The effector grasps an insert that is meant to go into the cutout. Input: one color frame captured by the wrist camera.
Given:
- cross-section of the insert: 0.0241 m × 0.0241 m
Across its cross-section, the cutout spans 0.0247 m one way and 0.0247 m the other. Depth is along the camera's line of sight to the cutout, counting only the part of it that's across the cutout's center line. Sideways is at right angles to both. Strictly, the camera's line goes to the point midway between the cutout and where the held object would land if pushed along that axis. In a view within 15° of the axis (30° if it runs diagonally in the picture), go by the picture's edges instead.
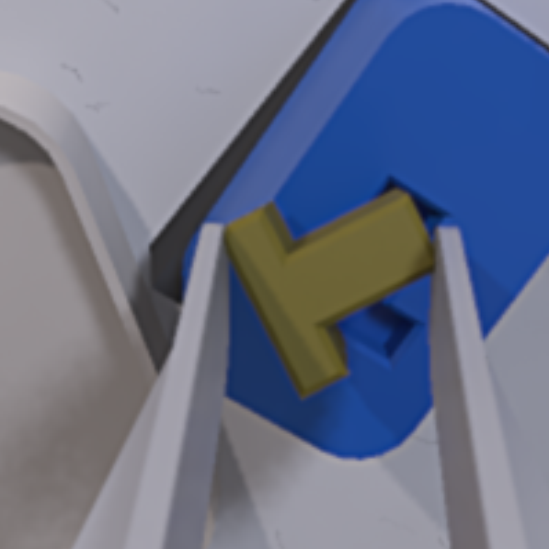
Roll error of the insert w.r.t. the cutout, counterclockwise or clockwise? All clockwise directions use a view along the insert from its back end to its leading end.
clockwise

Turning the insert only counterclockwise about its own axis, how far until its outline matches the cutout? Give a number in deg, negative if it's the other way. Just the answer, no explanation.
29

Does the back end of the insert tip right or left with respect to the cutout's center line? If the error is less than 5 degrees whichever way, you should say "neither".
neither

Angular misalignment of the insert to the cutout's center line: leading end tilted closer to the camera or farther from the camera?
farther

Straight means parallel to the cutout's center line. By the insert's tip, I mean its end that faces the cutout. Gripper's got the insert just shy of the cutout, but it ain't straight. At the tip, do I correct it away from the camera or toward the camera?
Toward

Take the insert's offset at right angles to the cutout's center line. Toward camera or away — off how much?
5.5 mm toward the camera.

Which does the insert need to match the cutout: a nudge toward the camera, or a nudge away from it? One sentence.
It needs a nudge away from the camera.

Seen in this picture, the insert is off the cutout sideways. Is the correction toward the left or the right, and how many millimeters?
Toward the right, 4.1 mm
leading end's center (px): (340, 255)
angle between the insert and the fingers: 22 degrees
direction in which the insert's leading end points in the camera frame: [0.01, -0.05, 1.00]
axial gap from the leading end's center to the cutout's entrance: 5.2 mm
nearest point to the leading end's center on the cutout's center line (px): (377, 276)
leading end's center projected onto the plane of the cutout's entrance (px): (336, 243)
